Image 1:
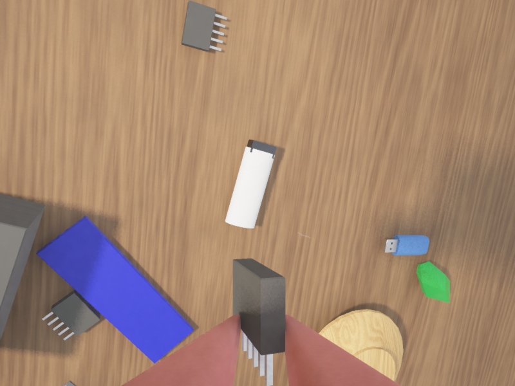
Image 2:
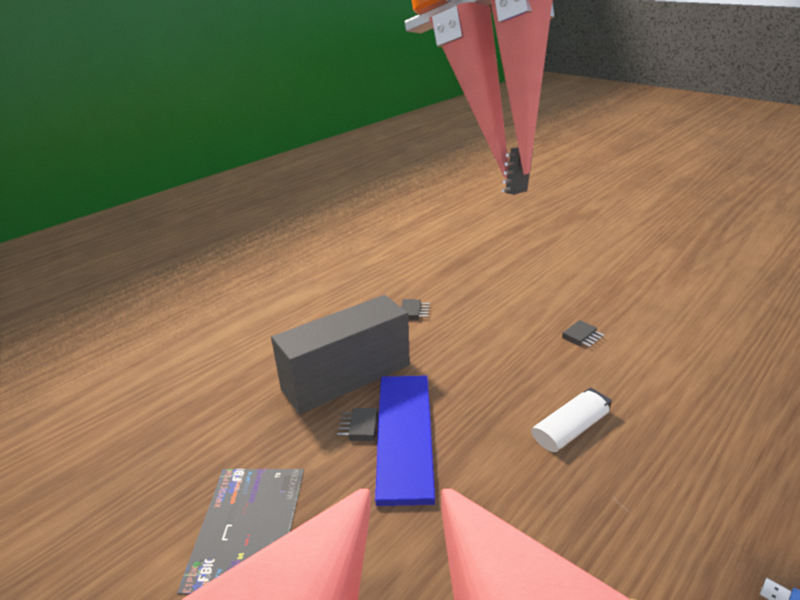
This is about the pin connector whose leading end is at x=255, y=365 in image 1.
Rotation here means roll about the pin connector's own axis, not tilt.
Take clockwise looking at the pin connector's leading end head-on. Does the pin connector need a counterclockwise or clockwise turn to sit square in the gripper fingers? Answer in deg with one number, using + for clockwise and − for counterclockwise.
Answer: -18
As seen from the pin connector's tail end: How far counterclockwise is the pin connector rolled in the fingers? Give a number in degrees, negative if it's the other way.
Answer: 18
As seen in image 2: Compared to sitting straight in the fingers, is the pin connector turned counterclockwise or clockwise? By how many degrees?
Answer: clockwise, 18°
